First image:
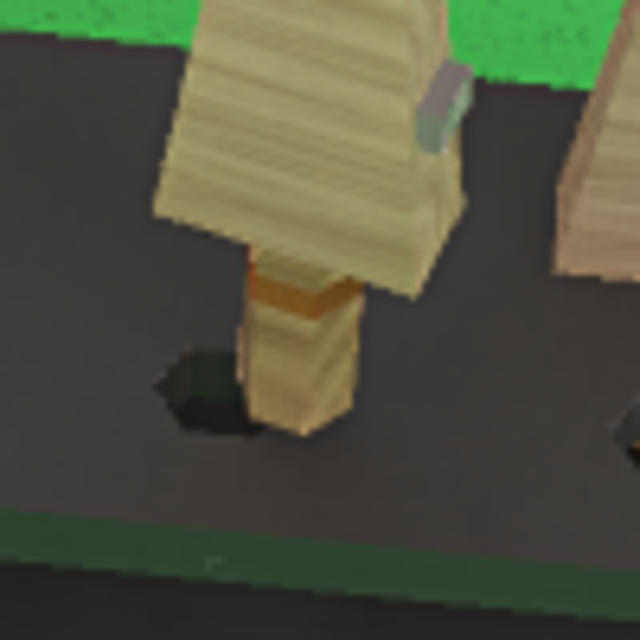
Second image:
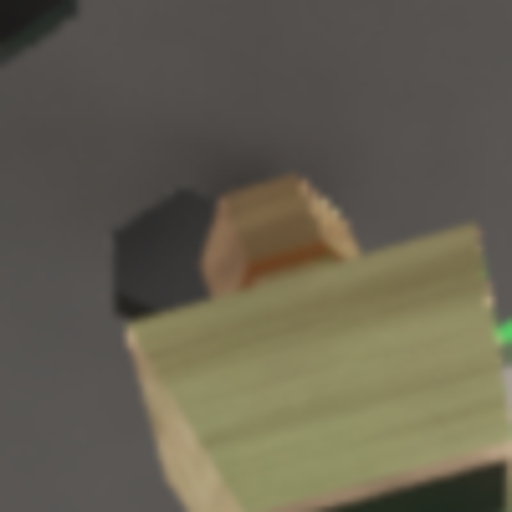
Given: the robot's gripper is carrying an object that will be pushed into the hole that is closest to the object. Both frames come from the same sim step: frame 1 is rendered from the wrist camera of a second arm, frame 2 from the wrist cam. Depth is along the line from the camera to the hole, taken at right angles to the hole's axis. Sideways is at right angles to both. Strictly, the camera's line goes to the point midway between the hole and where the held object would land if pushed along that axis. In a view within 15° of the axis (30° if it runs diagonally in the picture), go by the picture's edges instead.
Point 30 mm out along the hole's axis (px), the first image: (246,75)
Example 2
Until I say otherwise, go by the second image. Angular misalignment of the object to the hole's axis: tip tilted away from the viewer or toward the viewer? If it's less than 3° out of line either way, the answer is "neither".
Toward
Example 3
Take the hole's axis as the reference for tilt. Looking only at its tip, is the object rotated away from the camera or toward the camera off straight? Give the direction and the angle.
Toward the camera, 4°
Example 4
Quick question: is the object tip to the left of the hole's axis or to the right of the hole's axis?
Right
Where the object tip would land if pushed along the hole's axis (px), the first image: (293,406)
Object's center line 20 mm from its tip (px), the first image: (309,199)
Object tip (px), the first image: (294,391)
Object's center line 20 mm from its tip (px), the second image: (319,360)
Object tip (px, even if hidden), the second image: (271,241)
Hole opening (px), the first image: (223,390)
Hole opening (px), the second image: (187,268)
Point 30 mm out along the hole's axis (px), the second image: (235,427)
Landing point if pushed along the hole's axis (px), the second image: (268,234)
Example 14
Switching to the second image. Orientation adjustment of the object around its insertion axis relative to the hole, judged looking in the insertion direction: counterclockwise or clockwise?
counterclockwise
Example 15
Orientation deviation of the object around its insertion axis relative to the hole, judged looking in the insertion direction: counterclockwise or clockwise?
clockwise
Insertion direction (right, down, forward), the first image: [-0.09, 0.60, 0.79]
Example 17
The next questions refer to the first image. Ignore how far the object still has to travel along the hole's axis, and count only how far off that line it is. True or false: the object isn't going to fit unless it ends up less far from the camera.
False
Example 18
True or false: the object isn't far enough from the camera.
True
